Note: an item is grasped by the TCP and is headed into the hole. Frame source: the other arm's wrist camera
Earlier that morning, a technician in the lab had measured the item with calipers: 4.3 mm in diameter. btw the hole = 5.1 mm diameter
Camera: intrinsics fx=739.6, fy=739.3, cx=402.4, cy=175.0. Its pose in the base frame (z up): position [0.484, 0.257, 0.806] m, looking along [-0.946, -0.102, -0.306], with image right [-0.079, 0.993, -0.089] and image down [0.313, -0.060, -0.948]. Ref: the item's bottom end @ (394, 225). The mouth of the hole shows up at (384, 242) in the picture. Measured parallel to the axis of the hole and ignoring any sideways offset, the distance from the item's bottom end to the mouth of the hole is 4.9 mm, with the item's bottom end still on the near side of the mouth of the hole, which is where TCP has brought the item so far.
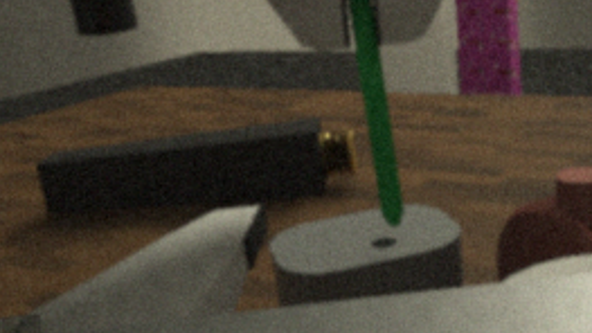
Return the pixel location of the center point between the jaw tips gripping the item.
(364, 44)
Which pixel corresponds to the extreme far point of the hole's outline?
(383, 237)
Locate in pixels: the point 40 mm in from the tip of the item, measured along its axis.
(360, 7)
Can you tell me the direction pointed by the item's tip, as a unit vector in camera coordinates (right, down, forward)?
[0.14, 0.96, 0.24]
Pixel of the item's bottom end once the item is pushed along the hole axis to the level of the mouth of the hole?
(397, 249)
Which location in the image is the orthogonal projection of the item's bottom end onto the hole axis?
(381, 219)
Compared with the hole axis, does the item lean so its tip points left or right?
Right
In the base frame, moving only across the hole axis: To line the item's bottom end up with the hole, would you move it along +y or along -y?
-y
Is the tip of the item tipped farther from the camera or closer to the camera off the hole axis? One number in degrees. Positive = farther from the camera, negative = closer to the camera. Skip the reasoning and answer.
-4
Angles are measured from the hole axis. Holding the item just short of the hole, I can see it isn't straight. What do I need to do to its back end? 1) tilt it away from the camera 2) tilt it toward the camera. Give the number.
2
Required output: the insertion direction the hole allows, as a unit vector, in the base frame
[0.00, 0.00, -1.00]
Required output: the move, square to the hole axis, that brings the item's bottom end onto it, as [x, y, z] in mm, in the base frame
[-3.5, -2.9, 0.0]
